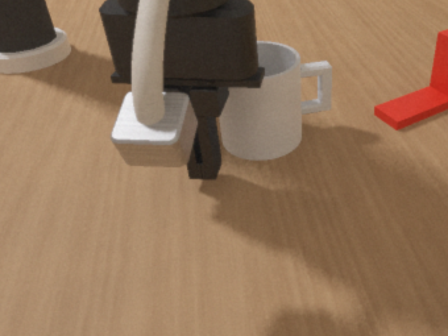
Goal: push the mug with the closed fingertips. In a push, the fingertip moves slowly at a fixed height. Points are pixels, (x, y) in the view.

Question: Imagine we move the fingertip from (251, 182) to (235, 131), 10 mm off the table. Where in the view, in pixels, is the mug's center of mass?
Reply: (267, 104)

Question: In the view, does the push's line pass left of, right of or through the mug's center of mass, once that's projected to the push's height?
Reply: Left of it

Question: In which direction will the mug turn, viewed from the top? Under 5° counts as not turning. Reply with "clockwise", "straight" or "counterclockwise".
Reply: clockwise
